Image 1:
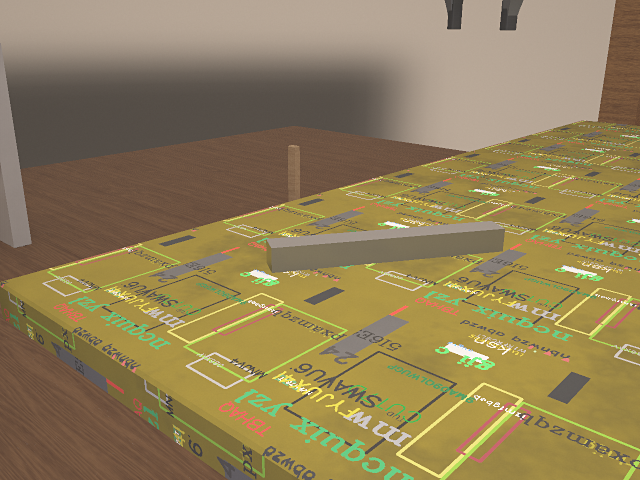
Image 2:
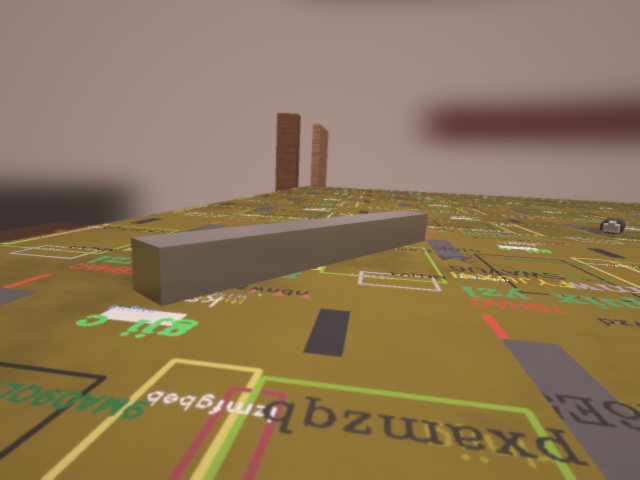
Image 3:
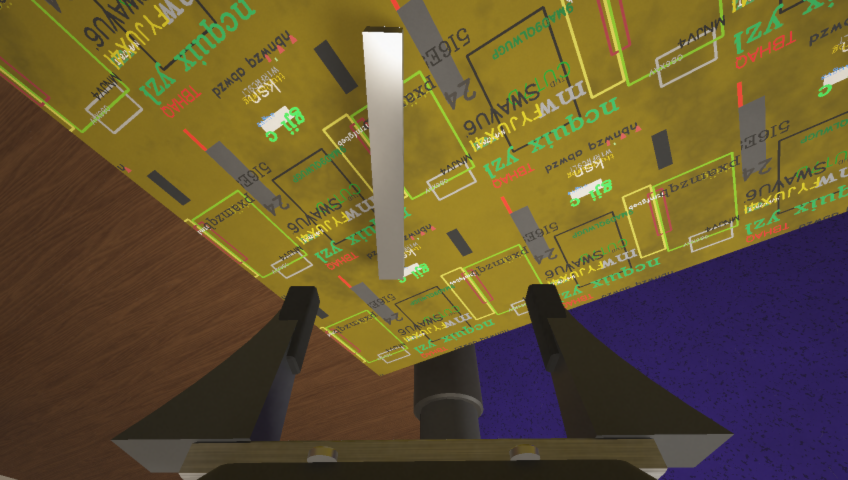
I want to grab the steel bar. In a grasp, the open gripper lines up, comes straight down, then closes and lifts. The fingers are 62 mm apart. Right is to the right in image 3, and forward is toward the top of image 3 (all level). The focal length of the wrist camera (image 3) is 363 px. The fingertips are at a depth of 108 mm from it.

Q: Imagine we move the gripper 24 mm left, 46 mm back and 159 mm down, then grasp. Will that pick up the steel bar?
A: Yes

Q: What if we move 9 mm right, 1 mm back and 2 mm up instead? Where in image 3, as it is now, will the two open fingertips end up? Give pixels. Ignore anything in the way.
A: (347, 301) and (555, 299)

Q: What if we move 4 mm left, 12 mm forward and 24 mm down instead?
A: (314, 213) and (502, 212)
